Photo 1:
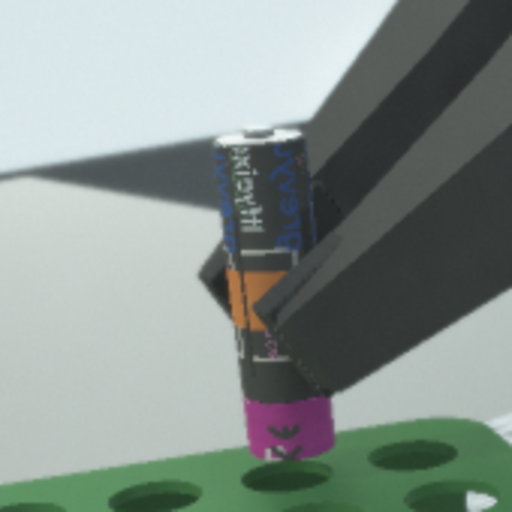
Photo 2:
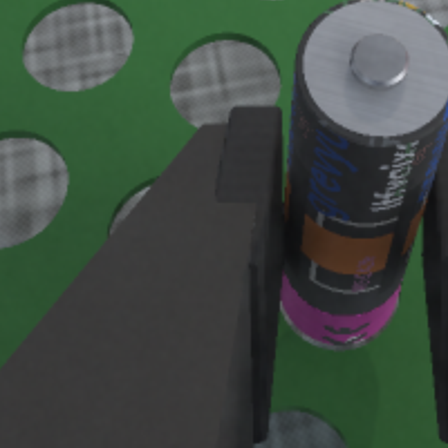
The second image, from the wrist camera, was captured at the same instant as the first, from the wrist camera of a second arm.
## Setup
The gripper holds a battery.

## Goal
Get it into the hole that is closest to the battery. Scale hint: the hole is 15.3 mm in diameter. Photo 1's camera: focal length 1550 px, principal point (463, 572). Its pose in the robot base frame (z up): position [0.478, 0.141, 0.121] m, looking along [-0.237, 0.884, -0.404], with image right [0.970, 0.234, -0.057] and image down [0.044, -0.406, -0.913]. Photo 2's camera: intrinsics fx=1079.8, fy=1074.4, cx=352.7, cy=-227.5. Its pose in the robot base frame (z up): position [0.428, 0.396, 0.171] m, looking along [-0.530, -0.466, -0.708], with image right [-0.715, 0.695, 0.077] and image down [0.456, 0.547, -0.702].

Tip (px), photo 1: (292, 448)
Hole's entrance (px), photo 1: (286, 475)
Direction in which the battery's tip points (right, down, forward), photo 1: [0.06, 0.91, 0.40]
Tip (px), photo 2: (338, 281)
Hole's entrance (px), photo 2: (338, 282)
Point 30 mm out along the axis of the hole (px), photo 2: (358, 175)
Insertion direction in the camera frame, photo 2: [-0.08, 0.70, 0.71]
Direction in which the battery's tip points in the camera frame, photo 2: [-0.08, 0.70, 0.71]
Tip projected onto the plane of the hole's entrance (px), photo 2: (336, 294)
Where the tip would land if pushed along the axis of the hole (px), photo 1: (295, 474)

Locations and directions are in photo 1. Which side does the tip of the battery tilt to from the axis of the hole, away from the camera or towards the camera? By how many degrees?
0°
